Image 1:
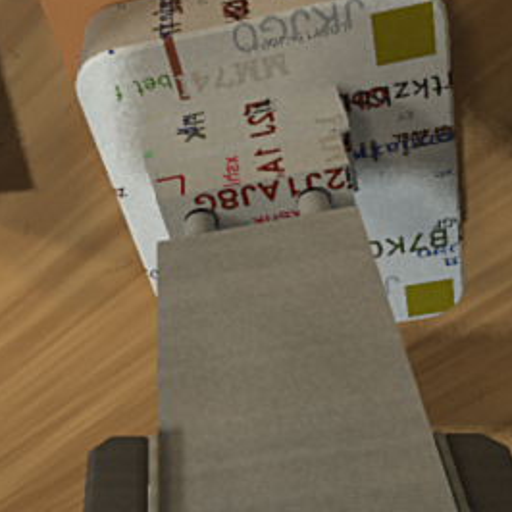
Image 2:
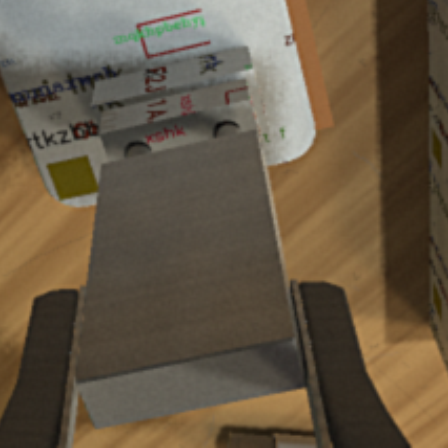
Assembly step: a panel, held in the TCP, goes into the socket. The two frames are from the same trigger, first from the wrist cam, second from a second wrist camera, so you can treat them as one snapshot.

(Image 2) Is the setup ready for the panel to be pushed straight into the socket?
Yes. It's lined up and straight, so push it straight in.
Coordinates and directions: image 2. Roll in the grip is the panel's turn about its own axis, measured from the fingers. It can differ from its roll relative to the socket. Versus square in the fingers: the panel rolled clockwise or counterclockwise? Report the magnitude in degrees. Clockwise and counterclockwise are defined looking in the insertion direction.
counterclockwise, 13.0 deg
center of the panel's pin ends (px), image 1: (255, 210)
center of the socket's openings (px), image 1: (257, 209)
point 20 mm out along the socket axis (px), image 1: (272, 301)
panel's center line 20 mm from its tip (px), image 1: (270, 302)
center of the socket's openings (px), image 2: (181, 142)
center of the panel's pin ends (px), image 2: (183, 143)
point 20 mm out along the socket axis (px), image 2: (183, 201)
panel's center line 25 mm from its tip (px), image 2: (186, 220)
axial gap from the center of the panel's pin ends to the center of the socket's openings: 0.2 mm
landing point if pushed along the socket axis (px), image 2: (183, 142)
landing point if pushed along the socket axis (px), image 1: (255, 209)
